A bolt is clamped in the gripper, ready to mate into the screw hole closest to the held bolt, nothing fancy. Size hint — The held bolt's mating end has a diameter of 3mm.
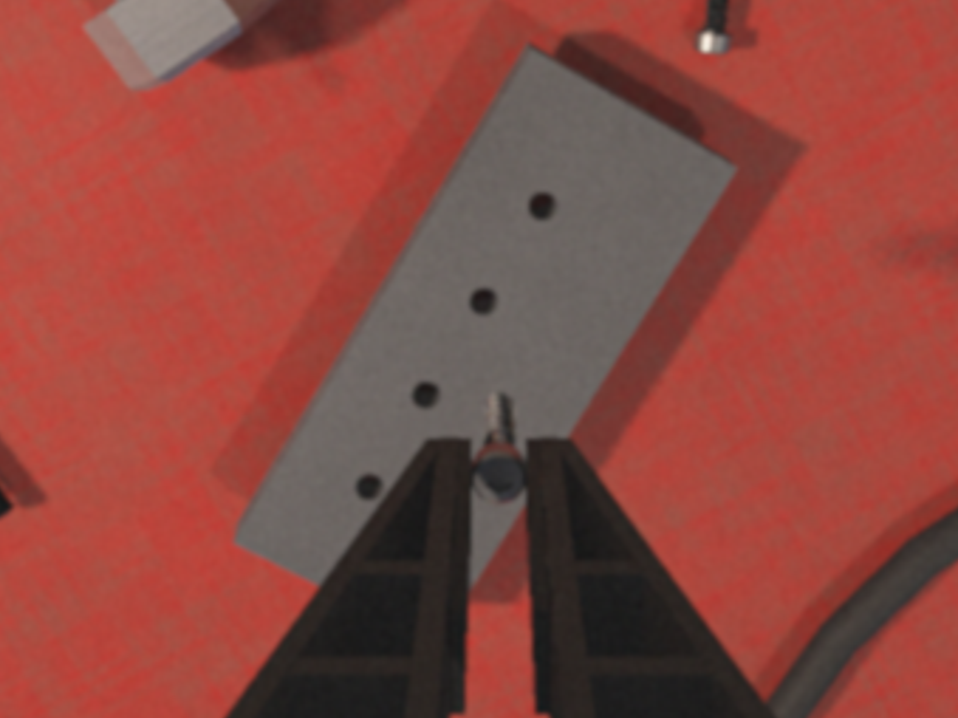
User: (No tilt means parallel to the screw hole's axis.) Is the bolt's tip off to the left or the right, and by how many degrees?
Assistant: The right, 4.1°

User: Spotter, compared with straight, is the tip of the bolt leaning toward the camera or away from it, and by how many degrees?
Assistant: Away from the camera, 3.3°

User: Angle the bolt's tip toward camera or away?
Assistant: toward

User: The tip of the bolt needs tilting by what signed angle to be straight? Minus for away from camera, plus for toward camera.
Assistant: +3.3°

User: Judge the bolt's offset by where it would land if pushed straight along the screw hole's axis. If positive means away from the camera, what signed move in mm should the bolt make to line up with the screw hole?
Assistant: +2.4 mm

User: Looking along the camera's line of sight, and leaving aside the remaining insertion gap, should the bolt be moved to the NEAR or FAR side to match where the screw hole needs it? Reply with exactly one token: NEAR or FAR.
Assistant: FAR

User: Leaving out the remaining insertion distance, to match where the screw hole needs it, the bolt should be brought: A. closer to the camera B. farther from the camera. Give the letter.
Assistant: B
